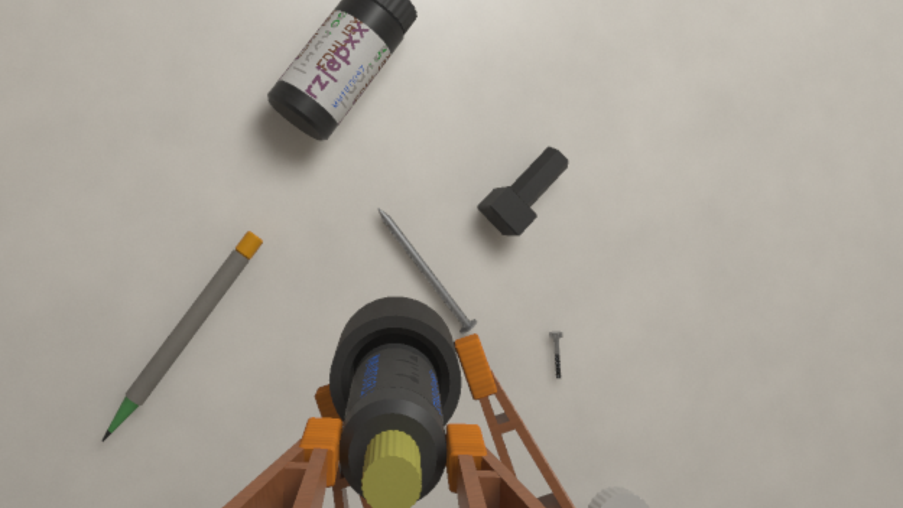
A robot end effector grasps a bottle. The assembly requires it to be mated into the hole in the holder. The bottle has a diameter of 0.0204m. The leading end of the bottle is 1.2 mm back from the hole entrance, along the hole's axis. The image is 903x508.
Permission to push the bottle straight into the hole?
Yes. It's lined up and straight, so guide it straight in.

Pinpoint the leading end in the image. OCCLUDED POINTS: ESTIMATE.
(395, 383)

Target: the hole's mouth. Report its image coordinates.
(395, 381)

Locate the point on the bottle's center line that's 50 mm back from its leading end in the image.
(392, 469)

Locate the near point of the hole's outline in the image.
(396, 335)

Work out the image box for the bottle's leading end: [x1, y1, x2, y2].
[361, 349, 429, 417]

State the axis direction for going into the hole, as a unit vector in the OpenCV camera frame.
[0.02, 0.00, 1.00]

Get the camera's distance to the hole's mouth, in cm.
20.1 cm

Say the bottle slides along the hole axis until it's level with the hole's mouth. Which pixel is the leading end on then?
(395, 381)

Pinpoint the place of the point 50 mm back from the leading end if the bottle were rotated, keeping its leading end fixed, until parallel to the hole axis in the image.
(392, 469)

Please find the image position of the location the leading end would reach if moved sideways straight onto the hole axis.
(395, 383)
